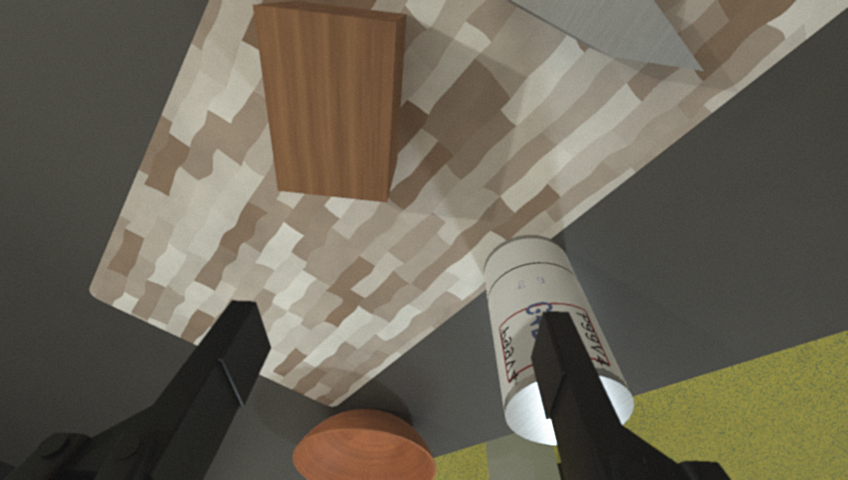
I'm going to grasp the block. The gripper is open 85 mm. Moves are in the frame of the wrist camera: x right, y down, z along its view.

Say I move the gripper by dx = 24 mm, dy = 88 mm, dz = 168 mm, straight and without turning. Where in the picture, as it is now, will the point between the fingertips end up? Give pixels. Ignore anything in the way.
[445, 391]

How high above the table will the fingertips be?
66 mm

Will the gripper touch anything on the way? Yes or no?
Yes
